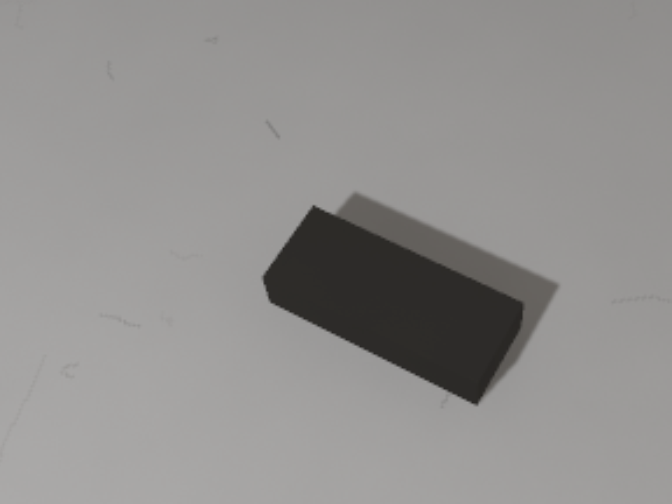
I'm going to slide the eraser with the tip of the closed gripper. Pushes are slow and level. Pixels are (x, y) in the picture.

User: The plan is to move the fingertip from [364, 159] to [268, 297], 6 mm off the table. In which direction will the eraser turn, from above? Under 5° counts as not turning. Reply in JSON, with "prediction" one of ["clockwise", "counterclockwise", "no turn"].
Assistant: {"prediction": "counterclockwise"}
